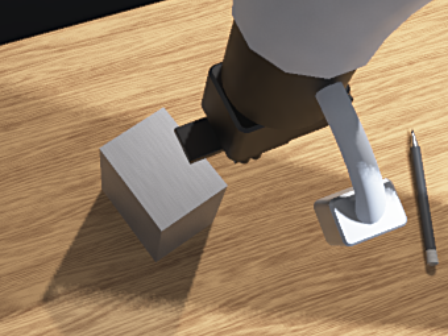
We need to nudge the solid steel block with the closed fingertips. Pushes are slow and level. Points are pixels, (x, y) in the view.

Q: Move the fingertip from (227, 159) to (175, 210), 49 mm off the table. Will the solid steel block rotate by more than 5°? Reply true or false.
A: true
